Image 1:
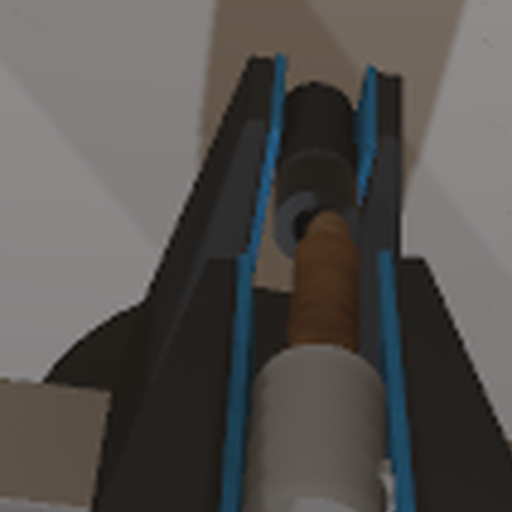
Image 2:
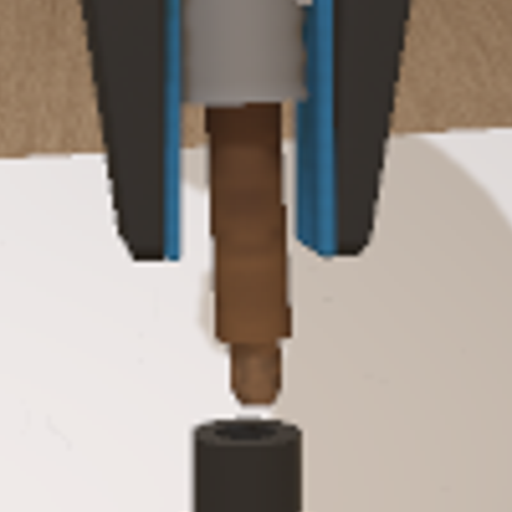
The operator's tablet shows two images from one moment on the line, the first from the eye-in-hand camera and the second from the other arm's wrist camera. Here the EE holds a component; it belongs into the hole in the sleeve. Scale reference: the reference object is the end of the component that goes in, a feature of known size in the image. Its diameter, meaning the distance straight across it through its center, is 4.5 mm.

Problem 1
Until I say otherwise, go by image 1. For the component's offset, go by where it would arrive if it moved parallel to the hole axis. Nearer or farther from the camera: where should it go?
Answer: farther
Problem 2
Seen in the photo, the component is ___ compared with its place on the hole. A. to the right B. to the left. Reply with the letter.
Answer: A
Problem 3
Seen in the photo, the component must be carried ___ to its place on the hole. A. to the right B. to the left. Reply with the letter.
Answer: B
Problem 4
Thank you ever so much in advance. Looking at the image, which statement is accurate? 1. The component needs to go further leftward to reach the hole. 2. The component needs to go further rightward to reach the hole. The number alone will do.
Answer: 1
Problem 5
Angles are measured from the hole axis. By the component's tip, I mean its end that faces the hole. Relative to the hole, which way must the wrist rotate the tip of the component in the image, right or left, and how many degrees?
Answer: Left, 3 degrees
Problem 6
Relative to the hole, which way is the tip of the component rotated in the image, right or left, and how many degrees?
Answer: Right, 3 degrees
